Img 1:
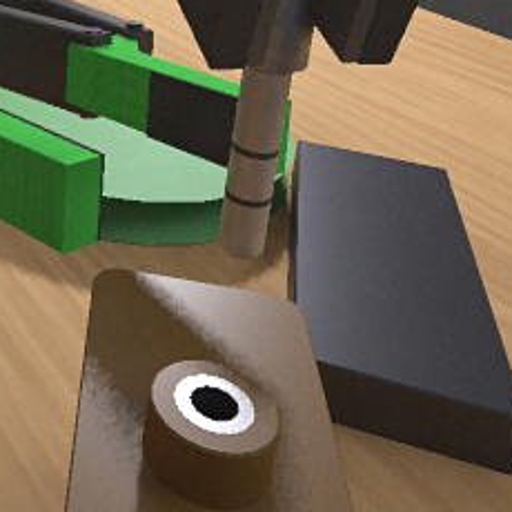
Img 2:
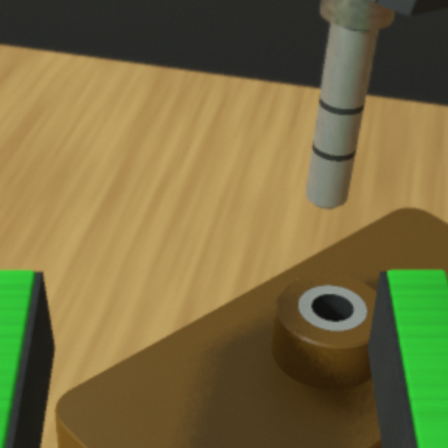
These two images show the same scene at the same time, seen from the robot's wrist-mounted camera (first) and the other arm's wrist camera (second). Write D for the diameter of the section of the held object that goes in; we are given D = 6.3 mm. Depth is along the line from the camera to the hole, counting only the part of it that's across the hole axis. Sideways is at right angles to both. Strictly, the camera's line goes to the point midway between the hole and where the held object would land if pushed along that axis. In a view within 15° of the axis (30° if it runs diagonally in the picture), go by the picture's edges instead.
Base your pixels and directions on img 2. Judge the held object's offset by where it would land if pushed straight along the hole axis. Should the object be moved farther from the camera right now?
Yes

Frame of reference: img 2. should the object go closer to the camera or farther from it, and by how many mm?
farther from the camera, 3.2 mm
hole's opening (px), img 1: (214, 403)
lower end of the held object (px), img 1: (239, 249)
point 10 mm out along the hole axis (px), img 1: (223, 347)
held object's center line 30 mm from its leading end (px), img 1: (269, 58)
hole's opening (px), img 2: (332, 307)
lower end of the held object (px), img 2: (325, 200)
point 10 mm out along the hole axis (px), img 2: (339, 260)
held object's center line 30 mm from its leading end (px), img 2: (356, 14)
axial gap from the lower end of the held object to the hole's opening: 23.4 mm
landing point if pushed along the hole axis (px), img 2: (310, 317)
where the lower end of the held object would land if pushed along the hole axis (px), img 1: (217, 382)
